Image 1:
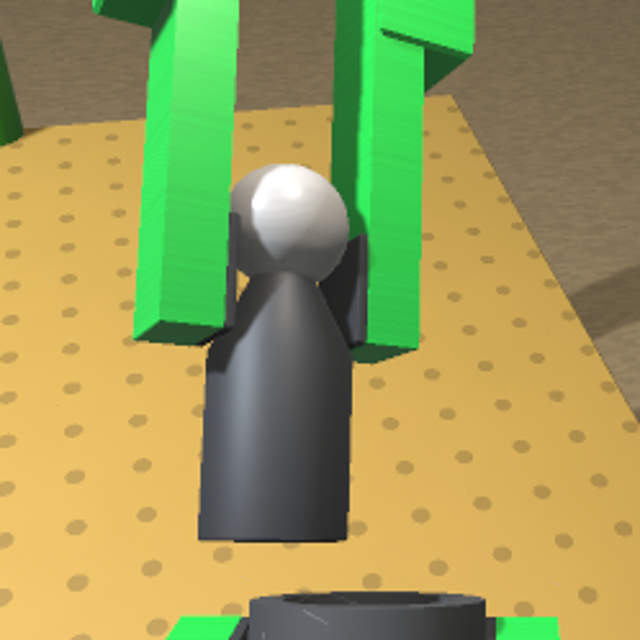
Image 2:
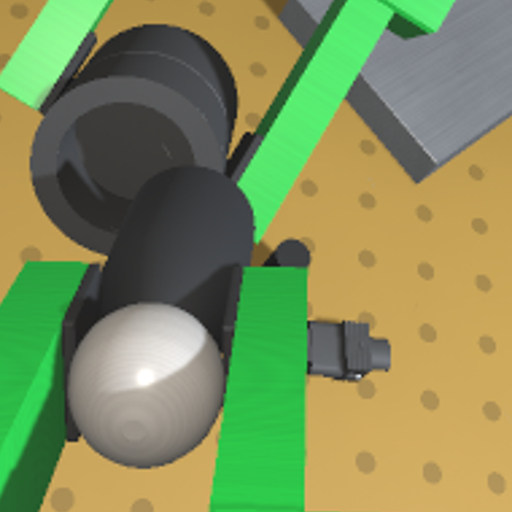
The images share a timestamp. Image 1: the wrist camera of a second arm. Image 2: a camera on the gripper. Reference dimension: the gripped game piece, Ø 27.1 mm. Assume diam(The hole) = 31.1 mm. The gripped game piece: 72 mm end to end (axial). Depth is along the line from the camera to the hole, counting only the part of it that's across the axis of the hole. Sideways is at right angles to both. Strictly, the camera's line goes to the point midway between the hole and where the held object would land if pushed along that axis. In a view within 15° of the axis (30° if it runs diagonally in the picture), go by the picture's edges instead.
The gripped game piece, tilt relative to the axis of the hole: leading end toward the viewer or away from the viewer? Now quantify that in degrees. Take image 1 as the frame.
0°

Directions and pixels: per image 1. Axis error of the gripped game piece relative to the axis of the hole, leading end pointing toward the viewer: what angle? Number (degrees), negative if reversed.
0
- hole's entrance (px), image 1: (369, 599)
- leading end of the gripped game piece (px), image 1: (273, 541)
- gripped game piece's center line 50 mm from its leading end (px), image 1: (283, 278)
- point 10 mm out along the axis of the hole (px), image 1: (370, 544)
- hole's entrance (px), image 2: (125, 169)
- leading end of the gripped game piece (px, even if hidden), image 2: (191, 224)
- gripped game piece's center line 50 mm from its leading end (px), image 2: (156, 349)
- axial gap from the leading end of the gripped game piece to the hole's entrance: 10.5 mm
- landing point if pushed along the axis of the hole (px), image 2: (197, 205)
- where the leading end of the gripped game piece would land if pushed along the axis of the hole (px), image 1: (271, 599)
